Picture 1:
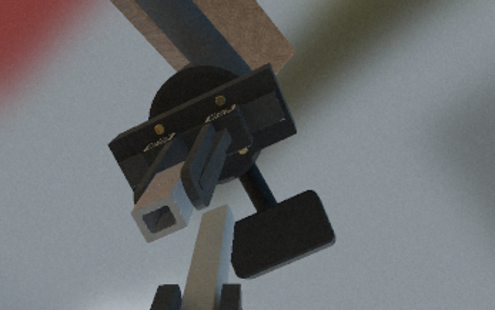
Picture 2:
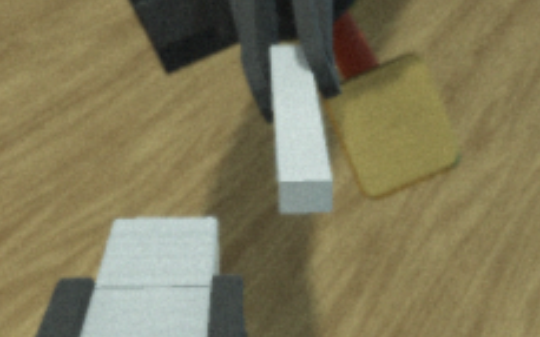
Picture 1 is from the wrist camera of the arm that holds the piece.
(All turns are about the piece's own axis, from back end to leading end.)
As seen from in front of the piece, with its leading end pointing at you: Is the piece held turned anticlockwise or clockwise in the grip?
clockwise

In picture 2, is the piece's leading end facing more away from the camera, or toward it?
toward

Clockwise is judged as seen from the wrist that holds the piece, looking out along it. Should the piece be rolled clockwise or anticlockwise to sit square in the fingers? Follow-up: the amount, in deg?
22° clockwise
